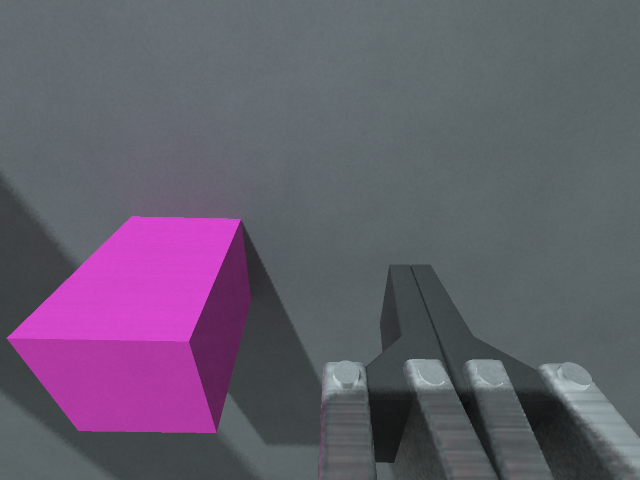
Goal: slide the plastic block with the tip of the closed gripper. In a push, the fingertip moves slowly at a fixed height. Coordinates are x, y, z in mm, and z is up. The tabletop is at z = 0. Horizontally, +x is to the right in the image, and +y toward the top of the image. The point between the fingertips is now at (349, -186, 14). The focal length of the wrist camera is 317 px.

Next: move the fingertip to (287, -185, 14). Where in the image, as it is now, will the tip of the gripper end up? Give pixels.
(191, 292)

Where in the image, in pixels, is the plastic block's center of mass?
(169, 312)

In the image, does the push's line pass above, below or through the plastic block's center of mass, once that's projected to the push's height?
Through it

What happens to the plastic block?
It slides along with almost no turn.
